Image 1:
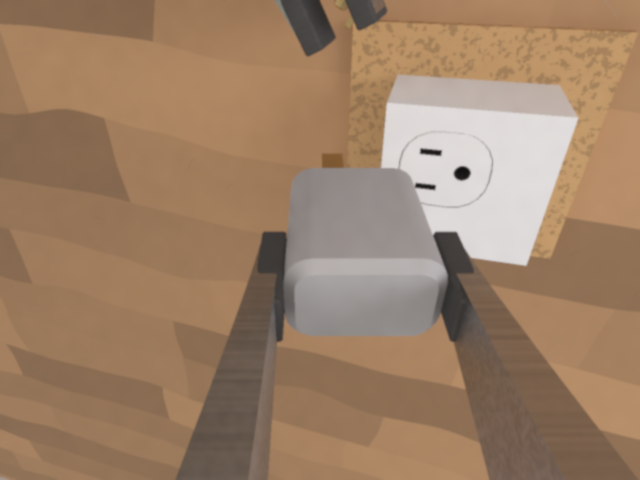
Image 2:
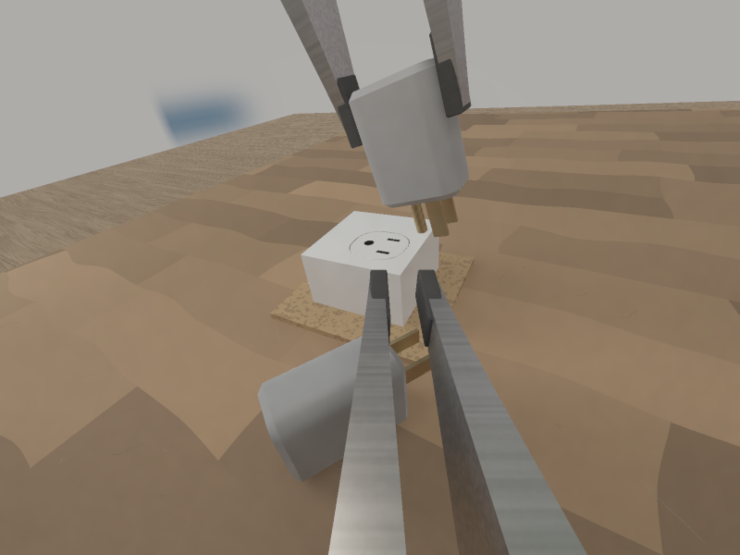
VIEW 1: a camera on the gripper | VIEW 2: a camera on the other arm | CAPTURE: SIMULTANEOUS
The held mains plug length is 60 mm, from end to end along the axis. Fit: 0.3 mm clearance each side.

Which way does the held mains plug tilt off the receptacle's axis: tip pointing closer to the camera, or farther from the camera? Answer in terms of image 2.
Closer
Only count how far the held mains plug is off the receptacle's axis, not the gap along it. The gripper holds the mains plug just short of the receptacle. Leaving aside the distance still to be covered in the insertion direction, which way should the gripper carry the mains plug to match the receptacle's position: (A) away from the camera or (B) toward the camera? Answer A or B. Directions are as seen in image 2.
A
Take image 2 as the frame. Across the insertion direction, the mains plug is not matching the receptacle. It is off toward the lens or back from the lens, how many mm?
Toward the lens, 14.3 mm.
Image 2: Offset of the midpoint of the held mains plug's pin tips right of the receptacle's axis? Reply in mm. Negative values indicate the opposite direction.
+26.4
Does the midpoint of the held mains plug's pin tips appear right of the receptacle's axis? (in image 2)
Yes
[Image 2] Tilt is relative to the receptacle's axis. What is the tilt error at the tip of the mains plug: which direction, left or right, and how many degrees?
Right, 14°
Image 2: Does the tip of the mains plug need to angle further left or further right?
Further left
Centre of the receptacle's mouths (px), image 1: (443, 171)
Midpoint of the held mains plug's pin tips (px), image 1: (347, 173)
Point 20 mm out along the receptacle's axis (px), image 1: (441, 201)
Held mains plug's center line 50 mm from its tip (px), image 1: (360, 275)
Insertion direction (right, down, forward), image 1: [0.25, -0.58, 0.78]
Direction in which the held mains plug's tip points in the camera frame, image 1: [0.00, -0.59, 0.81]
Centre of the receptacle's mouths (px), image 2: (379, 244)
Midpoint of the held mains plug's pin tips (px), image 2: (435, 230)
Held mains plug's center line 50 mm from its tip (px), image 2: (402, 107)
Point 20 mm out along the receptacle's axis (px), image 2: (375, 207)
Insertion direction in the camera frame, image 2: [0.11, 0.81, 0.58]
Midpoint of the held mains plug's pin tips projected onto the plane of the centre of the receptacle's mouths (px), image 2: (434, 256)
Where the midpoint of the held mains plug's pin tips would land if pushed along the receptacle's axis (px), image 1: (355, 155)
